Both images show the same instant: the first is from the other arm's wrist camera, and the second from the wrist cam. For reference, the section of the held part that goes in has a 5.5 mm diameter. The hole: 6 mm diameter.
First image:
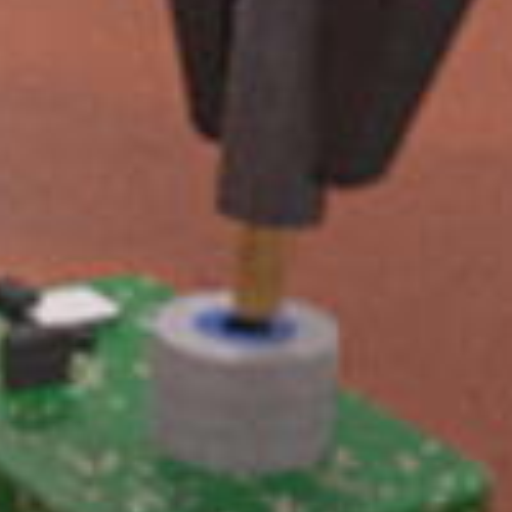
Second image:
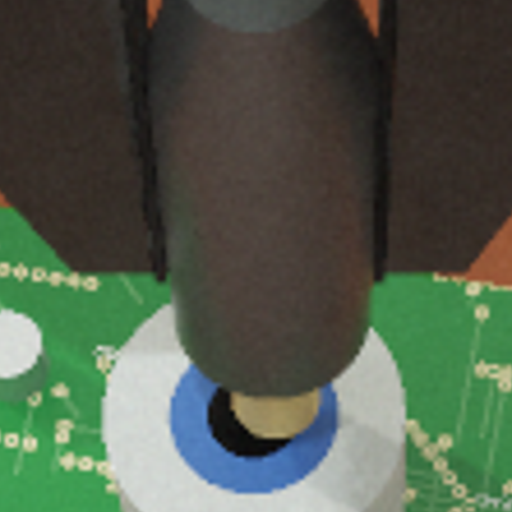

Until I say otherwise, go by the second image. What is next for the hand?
Tilt the held part's back end 3.3° nearer to the camera, pivoting on its leading end. Shift the held part 1.5 mm to the left. Then slide it straight in.
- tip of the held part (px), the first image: x=255, y=313
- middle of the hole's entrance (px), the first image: x=245, y=326
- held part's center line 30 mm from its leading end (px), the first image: x=293, y=32
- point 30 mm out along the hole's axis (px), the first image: x=265, y=47
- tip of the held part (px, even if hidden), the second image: x=276, y=406
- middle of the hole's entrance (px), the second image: x=253, y=415
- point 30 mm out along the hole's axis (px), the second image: x=222, y=155
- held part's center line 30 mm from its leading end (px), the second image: x=263, y=109
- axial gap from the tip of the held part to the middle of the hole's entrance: 1.9 mm
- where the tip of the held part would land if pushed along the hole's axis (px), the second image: x=277, y=419
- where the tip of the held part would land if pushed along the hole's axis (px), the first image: x=254, y=331
